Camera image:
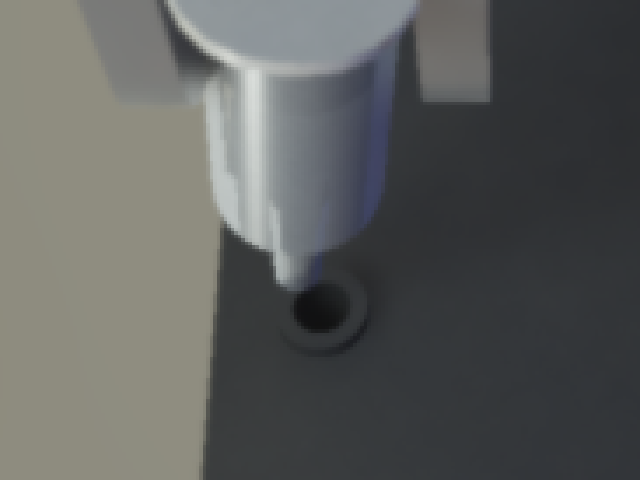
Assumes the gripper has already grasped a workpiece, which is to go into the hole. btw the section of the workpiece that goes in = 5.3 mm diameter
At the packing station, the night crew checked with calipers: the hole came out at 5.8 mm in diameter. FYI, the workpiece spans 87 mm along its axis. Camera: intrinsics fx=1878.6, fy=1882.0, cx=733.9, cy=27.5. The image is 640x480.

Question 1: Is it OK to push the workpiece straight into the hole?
No. Swing the workpiece's tail end 5 degrees to the left and 7 degrees further from the camera, pivoting on its leading end. Shift the workpiece 1 mm to the right and 1 mm nearer to the camera. Then slide it straight in.

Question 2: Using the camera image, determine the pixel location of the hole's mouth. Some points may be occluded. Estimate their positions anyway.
[321, 307]

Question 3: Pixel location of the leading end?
[298, 270]

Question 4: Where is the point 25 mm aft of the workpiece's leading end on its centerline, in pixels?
[299, 164]

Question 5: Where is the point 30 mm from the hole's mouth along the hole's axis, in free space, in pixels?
[289, 154]

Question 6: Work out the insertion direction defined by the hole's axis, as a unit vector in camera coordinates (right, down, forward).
[-0.09, 0.57, 0.82]

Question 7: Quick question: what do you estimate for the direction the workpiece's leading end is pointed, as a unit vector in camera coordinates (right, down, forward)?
[-0.20, 0.48, 0.86]

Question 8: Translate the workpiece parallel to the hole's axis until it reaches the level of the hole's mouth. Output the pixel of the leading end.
[306, 304]

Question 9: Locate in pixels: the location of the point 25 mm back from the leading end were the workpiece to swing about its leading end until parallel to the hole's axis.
[268, 137]
